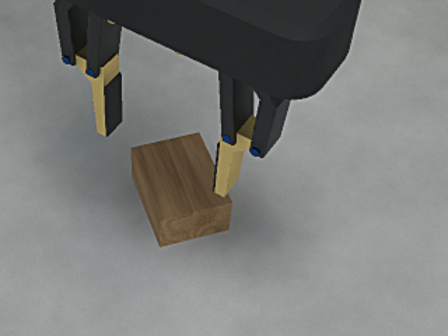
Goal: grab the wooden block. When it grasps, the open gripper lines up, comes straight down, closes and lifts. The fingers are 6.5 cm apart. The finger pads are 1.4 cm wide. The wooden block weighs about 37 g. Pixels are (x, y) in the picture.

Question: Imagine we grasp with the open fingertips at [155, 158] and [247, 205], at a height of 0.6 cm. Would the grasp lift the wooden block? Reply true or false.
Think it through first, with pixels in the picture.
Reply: Way in: a finger hits the wooden block at [148, 143].
Answer: false
